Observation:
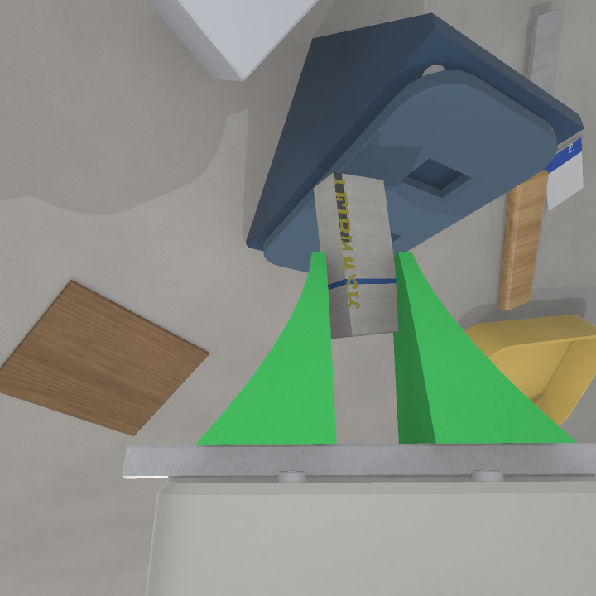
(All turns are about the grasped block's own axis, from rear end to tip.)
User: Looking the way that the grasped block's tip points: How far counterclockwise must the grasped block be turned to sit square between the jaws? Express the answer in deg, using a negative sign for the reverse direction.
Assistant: 28.1
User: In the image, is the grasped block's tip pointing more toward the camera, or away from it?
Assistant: away
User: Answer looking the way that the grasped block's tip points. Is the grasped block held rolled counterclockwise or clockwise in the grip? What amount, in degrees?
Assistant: clockwise, 28.1 degrees
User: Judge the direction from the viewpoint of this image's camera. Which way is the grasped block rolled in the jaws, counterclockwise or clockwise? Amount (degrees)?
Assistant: clockwise, 28.1 degrees
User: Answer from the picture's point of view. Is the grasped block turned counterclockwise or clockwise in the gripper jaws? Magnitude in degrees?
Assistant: clockwise, 28.1 degrees
